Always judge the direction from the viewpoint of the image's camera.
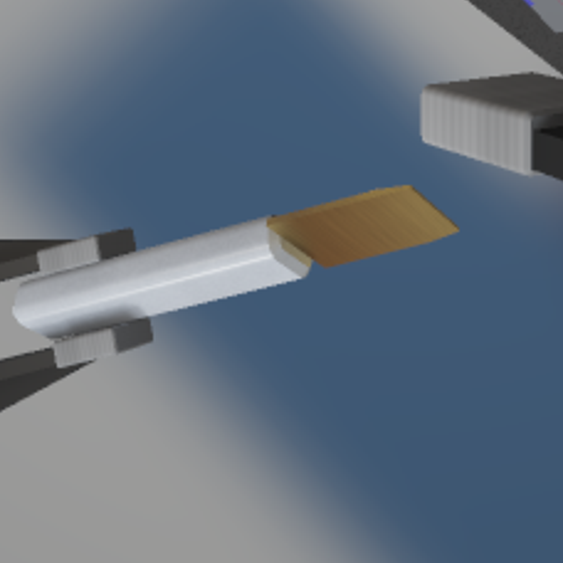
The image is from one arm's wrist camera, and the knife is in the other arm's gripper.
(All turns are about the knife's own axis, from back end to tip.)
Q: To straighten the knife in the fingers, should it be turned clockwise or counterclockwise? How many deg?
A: counterclockwise, 29°
